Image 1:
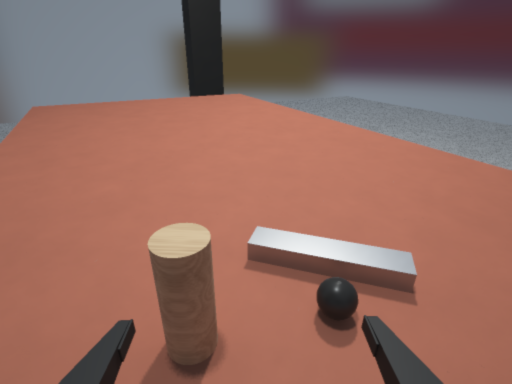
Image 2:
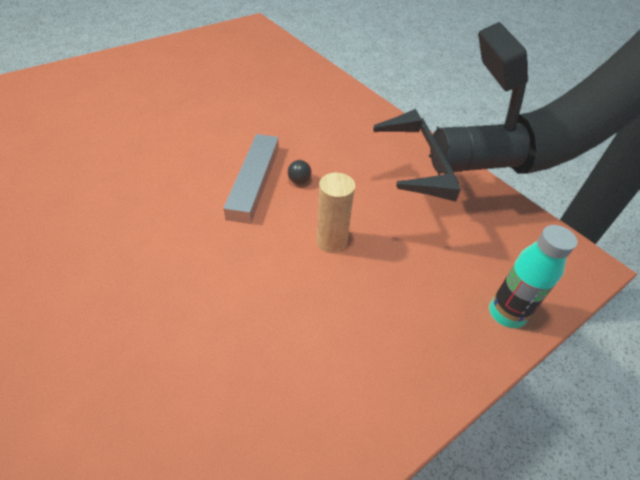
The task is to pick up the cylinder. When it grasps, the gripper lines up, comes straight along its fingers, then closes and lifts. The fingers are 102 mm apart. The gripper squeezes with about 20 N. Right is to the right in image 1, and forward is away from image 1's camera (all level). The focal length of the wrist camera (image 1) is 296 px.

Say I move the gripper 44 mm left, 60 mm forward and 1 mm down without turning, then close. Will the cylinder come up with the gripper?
Yes.

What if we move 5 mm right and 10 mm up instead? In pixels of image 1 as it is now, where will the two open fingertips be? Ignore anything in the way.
(142, 307) and (378, 304)

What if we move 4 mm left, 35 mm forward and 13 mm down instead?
(154, 290) and (332, 287)
